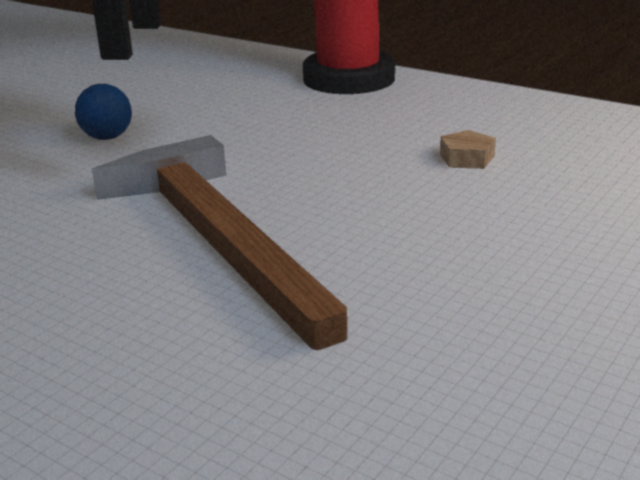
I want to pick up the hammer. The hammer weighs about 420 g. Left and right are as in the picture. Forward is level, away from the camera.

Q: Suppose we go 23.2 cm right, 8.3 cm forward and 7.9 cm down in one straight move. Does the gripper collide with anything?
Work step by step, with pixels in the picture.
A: Path of the gripper's tip: (133, 42) to (452, 100)
Height above the table: 10.7 cm to 2.9 cm
Nothing is in the way.
Answer: No.
